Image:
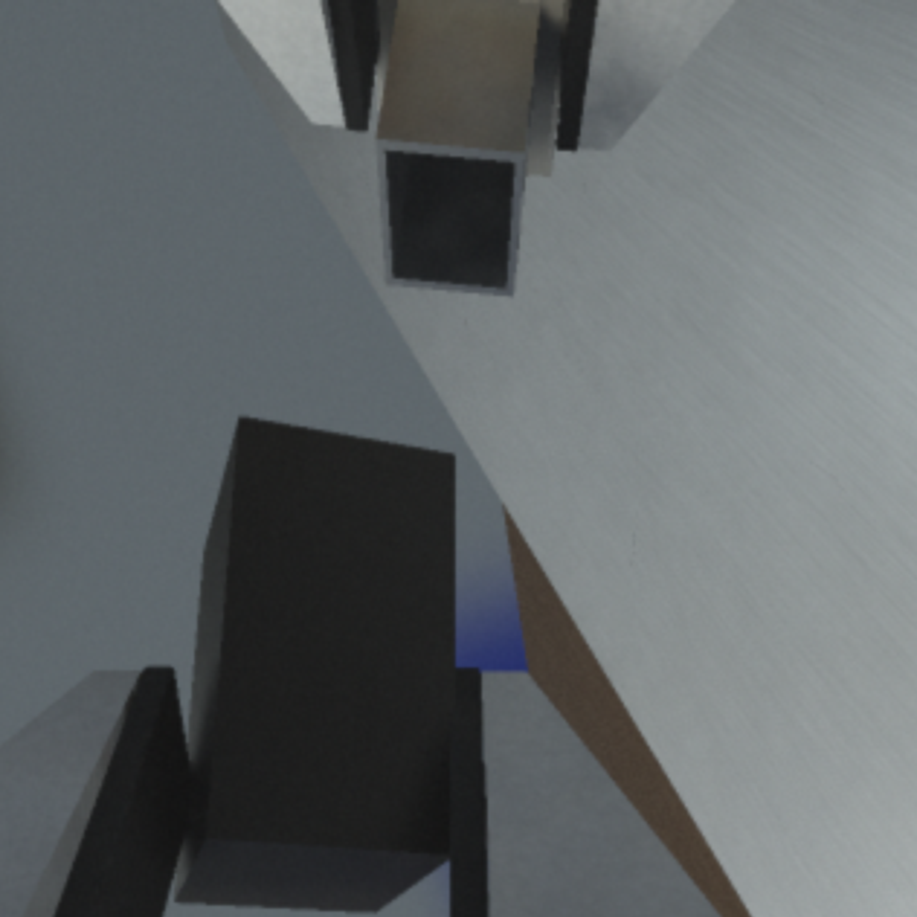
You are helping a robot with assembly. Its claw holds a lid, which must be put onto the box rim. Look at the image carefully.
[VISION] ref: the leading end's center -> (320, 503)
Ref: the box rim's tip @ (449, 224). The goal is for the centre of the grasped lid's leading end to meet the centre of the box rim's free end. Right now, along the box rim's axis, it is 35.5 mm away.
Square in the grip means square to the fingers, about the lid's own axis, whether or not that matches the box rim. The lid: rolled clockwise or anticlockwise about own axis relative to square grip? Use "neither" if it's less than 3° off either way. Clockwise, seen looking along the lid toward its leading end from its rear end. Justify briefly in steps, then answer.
Across its leading end, its midline runs from (219, 487) to (416, 518)
Square in the fingers, that would run from (220, 502) to (420, 504)
So it's rolled about 17° clockwise
Final answer: Clockwise
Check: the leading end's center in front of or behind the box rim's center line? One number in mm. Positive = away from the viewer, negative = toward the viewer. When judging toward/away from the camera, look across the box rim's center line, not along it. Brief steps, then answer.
Leading end at (320, 503), box rim at (449, 224)
Gap along the axis ≈ 35.5 mm
Pushed straight on, it lands at (376, 161)
Its miss has a component of 47.0 px toward the viewer
Scale that way ≈ 8.08 px/mm
Offset = 47.0 / 8.08 = 5.8 mm
Final answer: -5.8
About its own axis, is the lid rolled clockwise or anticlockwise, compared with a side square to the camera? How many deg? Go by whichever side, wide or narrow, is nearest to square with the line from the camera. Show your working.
Across its leading end, its midline runs from (219, 487) to (416, 518)
Square to the camera, that would run from (218, 496) to (419, 510)
So it's rolled about 10° clockwise
Final answer: Clockwise, 10°
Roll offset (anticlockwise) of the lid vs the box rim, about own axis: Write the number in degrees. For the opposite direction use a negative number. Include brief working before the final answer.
Across its leading end, its midline runs from (219, 487) to (416, 518)
Matched to the box rim, that would run from (220, 502) to (420, 504)
So it's rolled about 17° clockwise
Final answer: -17
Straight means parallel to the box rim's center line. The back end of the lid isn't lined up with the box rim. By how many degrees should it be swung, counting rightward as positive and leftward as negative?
-6°
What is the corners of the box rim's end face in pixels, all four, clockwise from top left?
(375, 138), (524, 153), (513, 297), (385, 285)
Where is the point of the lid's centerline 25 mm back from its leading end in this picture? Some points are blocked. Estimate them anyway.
(305, 812)
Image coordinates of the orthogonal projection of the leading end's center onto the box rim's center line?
(407, 552)
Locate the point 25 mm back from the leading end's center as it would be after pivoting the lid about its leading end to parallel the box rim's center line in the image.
(270, 808)
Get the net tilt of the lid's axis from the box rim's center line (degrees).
6°
